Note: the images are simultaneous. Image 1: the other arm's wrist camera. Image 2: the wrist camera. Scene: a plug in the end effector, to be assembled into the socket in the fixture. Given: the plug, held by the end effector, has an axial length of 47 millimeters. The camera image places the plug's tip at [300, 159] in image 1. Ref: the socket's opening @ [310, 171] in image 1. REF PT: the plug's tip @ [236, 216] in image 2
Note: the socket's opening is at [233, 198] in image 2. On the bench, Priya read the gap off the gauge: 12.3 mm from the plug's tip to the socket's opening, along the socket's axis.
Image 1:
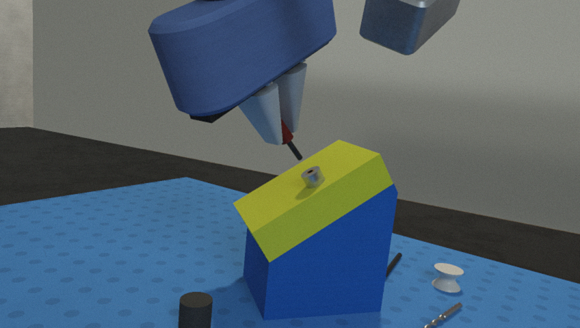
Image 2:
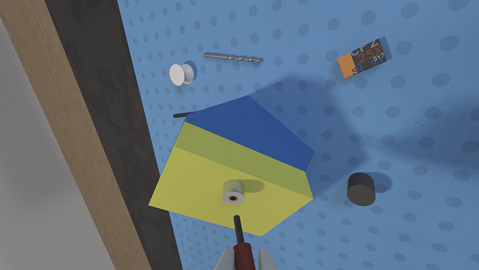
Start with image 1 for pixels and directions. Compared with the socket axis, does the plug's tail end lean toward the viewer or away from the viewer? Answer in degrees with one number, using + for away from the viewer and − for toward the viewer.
-9

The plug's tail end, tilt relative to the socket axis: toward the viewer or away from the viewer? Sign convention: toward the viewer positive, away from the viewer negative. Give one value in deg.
9

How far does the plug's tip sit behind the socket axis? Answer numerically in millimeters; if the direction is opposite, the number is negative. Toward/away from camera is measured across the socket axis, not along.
-1.6

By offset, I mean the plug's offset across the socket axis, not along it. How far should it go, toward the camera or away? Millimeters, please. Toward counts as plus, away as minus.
-1.6 mm
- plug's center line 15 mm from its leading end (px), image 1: [289, 143]
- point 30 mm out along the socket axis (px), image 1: [291, 135]
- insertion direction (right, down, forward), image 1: [0.44, 0.84, 0.32]
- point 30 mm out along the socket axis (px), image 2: [230, 247]
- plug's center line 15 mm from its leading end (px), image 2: [240, 241]
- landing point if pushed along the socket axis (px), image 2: [237, 198]
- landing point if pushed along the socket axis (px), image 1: [308, 173]

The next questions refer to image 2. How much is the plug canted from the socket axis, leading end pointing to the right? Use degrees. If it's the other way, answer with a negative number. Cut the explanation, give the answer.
-11

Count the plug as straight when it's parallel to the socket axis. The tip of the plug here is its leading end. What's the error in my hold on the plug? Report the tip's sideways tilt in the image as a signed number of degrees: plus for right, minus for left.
-11°
